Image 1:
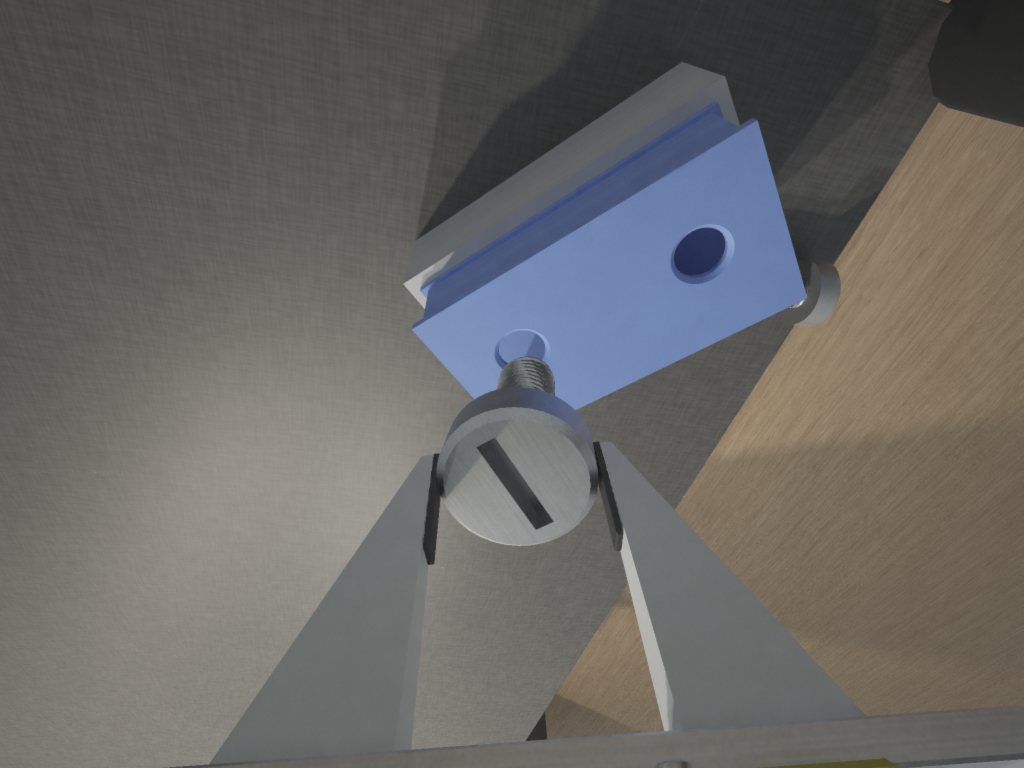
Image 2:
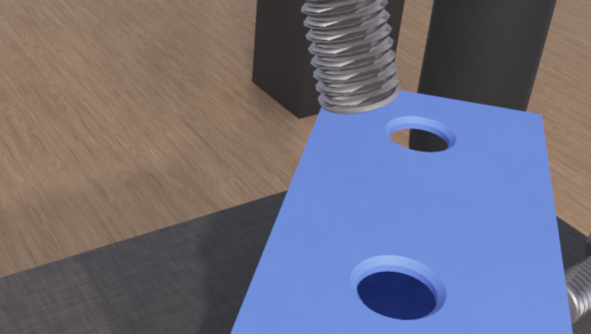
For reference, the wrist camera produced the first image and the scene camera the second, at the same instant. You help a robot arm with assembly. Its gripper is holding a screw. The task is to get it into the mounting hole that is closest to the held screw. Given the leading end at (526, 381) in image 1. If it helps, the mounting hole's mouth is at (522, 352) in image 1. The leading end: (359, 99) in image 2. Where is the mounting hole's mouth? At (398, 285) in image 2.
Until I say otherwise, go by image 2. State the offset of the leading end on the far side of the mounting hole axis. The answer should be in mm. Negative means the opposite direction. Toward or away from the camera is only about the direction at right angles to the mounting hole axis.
10
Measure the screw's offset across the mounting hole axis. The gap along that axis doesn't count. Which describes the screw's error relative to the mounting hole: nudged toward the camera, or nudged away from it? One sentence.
It's nudged away from the camera.
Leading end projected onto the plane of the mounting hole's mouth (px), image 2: (337, 251)
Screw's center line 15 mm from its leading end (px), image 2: (349, 39)
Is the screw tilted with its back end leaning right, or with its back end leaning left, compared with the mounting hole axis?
Left
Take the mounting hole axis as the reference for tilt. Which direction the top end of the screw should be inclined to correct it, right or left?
It should be inclined to the right.
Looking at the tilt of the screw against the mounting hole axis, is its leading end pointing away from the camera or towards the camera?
Towards
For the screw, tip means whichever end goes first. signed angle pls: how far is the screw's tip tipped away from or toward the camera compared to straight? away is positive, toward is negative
-3°
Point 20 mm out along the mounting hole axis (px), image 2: (411, 224)
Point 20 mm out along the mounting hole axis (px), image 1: (525, 379)
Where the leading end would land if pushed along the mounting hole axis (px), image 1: (519, 314)
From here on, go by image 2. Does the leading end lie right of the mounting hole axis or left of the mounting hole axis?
Left
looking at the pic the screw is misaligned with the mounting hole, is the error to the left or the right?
to the left
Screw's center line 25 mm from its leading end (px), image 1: (523, 412)
